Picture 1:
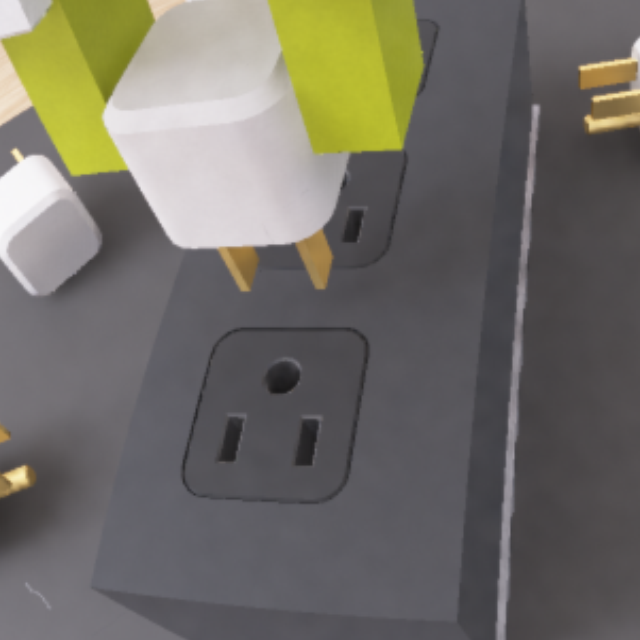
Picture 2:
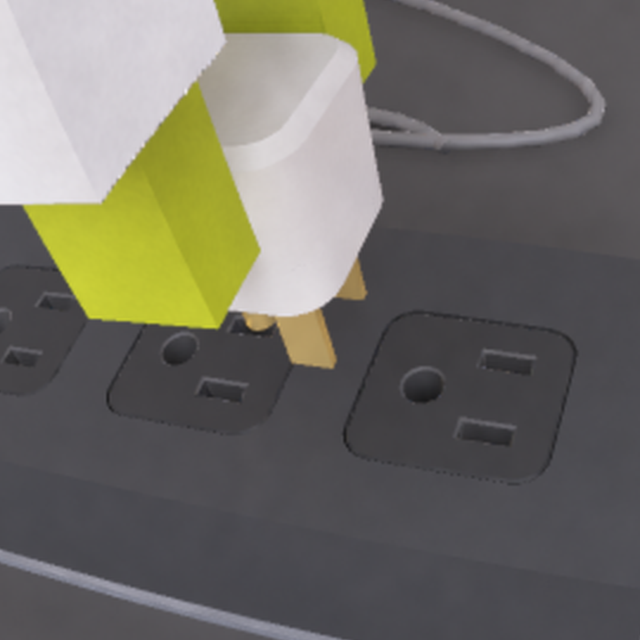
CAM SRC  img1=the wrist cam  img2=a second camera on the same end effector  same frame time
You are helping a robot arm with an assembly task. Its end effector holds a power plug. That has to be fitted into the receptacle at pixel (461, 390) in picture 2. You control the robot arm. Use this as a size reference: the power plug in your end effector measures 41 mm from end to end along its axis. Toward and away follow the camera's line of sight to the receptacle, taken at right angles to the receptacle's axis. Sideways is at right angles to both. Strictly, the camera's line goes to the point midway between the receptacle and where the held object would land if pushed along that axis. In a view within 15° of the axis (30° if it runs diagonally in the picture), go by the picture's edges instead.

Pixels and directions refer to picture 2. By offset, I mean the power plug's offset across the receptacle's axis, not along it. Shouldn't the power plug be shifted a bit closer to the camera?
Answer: Yes
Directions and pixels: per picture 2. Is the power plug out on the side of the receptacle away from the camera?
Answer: Yes
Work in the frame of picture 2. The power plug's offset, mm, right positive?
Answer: -20.4 mm
